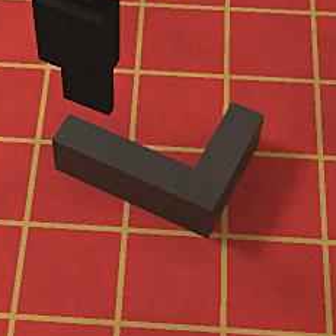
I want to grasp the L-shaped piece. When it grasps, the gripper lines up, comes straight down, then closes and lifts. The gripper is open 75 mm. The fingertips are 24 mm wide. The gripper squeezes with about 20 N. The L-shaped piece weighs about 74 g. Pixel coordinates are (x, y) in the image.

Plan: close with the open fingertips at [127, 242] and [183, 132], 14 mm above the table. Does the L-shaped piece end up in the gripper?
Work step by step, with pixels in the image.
Way in: clear.
The fingers overlap it by 16 mm from their tips.
Width at the pads: 20 mm
Once gripped, the pads press on it head-on.
Weight: about 74 g
Center of mass: [168, 168], 11 mm horizontally from the middle of where it's gripped
The pads can hold that.
Answer: Yes
